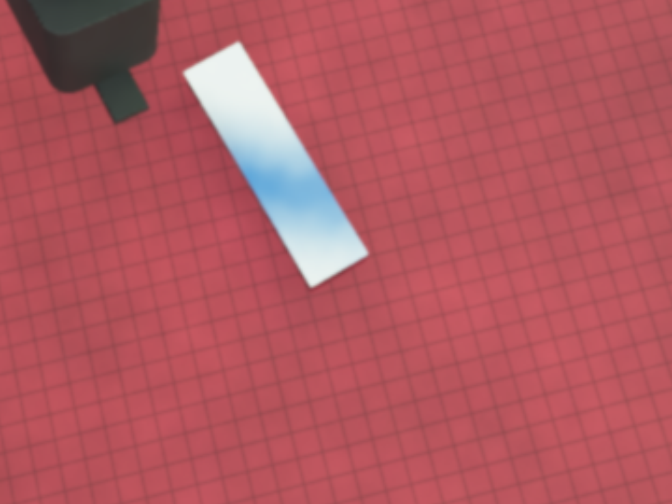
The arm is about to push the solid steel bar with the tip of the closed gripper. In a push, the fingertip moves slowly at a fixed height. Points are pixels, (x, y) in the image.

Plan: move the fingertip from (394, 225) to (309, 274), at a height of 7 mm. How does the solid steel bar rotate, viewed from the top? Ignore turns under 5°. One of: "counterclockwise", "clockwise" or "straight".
clockwise
